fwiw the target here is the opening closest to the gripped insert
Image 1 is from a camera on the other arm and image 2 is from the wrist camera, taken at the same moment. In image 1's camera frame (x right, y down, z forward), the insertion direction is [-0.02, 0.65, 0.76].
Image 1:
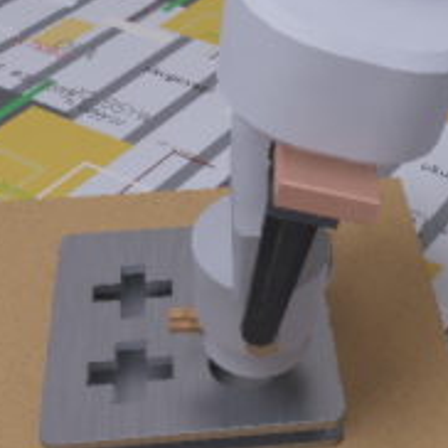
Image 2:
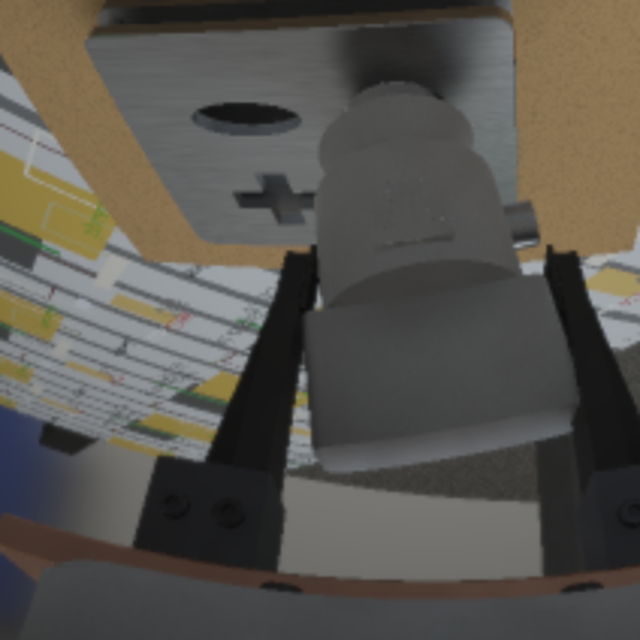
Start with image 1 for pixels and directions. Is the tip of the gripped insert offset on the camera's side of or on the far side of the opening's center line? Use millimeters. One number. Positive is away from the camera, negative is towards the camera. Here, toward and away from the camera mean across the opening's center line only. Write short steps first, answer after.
Image 1: tip at [255, 349], opening at [245, 361]
Image 2: tip at [391, 118], opening at [399, 115]
Let g be the gap along the axis, d the offset away from image 1's camera, and s the offset to the right in image 1
s ≈ 3.5 mm
In image 1 it looks 3.6 mm out along the axis: 0.69 g + 0.72 d - 0.01 s = 3.6
In image 2 it looks -1.9 mm across the axis (right is positive): -0.99 d - 0.15 s = -1.9
Solving: g = 3.8 mm, d = 1.4 mm
Answer: 1.4
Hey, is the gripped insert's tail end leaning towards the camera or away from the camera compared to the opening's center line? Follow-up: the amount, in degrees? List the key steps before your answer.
Tip at [255, 349]
50 mm back along its center line: [260, 248]
If it were straight, that would be at [246, 227]
The difference has a component of 19.4 px towards the camera
At about 2.23 px/mm, that's 19.4 / 2.23 = 8.7 mm
Its tail end leans asin(8.7 / 50) = 10° that way, so its tip points away from the camera
Answer: 10 deg towards
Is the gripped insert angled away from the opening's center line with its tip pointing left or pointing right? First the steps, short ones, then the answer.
Tip at [255, 349]
50 mm back along its center line: [260, 248]
If it were straight, that would be at [246, 227]
The difference has a component of 12.8 px right
At about 3.54 px/mm, that's 12.8 / 3.54 = 3.6 mm
Its tail end leans asin(3.6 / 50) = 4° that way, so its tip points left
Answer: Left
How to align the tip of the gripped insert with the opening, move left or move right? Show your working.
Tip at [255, 349], opening at [245, 361]
Gap along the axis ≈ 3.7 mm
Pushed straight in, it lands at [255, 357]
Its miss has a component of 10.7 px right
Scale that way ≈ 3.03 px/mm
Offset = 10.7 / 3.03 = 3.5 mm
Answer: Left
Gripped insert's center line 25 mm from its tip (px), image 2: [405, 201]
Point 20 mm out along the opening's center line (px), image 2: [396, 183]
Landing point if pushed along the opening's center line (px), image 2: [391, 106]
